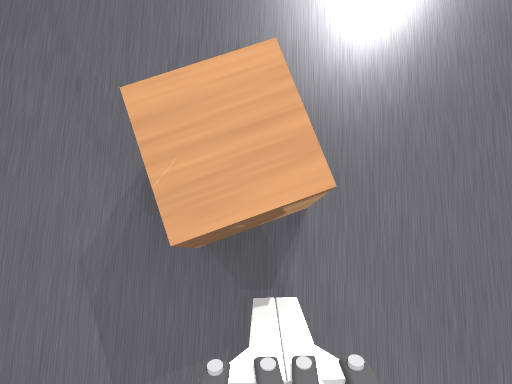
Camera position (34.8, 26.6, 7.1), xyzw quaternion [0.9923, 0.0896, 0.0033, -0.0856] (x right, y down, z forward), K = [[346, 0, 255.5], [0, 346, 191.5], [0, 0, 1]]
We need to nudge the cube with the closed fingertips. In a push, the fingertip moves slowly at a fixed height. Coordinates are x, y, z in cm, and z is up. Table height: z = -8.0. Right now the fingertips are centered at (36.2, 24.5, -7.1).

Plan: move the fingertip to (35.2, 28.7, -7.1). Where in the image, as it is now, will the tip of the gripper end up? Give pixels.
(266, 201)

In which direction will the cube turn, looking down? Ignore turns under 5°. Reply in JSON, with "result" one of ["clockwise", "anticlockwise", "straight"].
{"result": "anticlockwise"}
